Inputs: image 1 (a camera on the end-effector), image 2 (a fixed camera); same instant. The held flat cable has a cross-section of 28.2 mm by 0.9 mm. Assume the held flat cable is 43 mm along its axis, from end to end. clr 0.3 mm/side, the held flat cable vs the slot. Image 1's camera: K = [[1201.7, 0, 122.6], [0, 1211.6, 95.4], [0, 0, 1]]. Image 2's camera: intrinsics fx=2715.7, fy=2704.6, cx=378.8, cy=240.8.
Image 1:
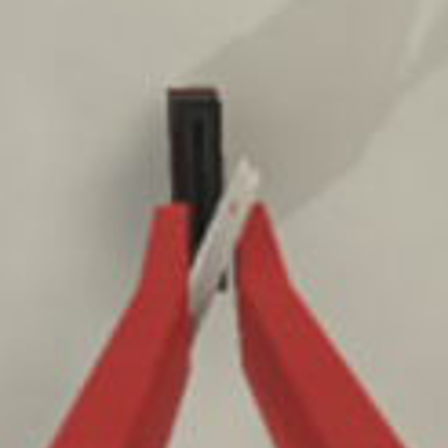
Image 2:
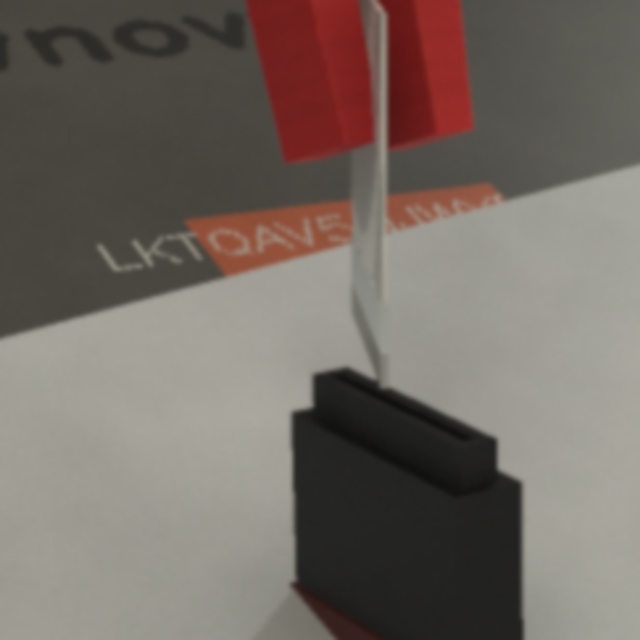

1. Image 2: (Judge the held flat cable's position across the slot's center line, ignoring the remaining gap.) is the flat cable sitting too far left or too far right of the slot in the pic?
too far left

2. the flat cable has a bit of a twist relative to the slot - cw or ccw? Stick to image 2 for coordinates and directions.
cw

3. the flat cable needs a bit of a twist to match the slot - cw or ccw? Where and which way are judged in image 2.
ccw

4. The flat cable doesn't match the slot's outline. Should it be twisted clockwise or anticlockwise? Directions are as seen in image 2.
anticlockwise

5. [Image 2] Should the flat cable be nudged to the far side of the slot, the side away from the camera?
No

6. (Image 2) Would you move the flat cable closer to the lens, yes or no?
Yes

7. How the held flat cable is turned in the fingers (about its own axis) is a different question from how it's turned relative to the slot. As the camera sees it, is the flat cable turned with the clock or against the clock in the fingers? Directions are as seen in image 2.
with

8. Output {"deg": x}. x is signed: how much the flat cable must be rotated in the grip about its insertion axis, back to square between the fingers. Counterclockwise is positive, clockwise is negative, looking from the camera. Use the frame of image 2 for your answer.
{"deg": 25}

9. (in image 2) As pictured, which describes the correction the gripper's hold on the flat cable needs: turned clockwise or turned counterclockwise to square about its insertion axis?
It needs to be turned counterclockwise.
